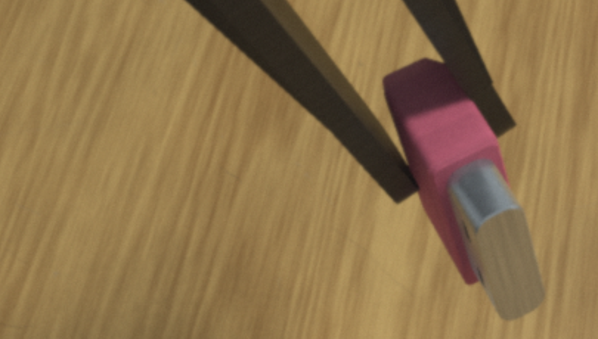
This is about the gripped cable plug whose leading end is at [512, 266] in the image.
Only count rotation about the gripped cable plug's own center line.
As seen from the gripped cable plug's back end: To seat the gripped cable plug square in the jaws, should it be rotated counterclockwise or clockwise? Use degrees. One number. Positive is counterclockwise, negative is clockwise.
-12
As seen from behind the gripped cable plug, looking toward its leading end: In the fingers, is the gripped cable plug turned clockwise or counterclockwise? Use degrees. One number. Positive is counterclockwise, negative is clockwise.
12
